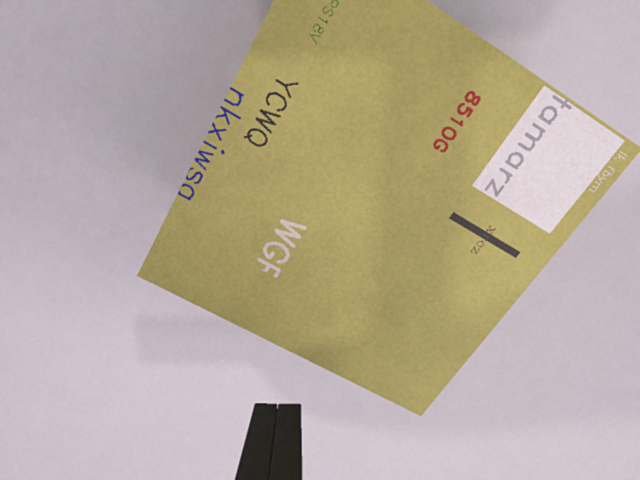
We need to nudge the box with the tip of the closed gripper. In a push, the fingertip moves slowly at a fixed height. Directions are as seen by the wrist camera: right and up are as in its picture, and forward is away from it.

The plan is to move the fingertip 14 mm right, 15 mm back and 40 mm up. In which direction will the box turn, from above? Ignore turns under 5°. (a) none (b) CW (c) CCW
a

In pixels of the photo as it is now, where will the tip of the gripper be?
[327, 285]

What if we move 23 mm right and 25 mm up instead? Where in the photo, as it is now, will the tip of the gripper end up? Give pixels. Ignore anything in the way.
[359, 335]

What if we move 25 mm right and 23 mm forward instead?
[359, 396]

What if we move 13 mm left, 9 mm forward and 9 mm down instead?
[236, 443]

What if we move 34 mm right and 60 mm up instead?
[399, 209]
